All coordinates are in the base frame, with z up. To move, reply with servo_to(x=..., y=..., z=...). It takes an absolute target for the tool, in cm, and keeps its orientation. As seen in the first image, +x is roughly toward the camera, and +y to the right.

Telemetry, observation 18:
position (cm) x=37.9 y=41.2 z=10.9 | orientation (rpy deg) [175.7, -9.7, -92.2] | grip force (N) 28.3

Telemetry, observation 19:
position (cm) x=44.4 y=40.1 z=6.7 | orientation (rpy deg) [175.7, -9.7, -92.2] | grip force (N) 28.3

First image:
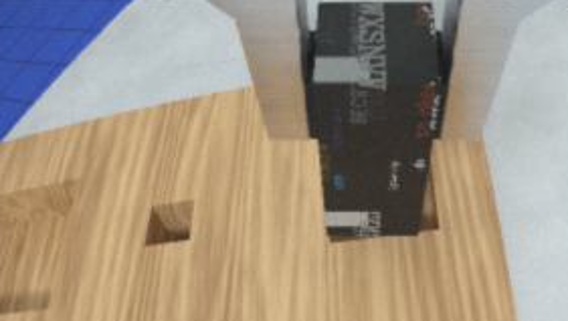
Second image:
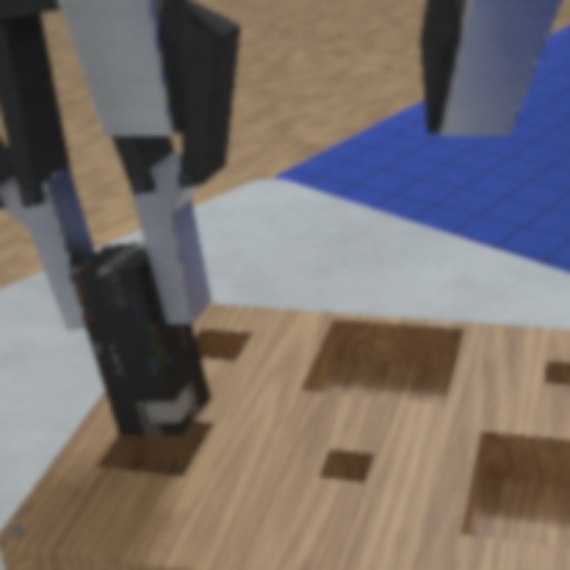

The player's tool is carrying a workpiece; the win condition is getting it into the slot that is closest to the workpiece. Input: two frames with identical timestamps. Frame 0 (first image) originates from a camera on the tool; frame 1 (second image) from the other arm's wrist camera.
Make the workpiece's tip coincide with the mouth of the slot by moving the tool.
servo_to(x=43.8, y=40.3, z=6.1)
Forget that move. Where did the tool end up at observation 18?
x=37.9 y=41.2 z=10.9
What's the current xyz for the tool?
x=44.4 y=40.1 z=6.7
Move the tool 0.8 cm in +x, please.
servo_to(x=45.2, y=40.1, z=6.7)
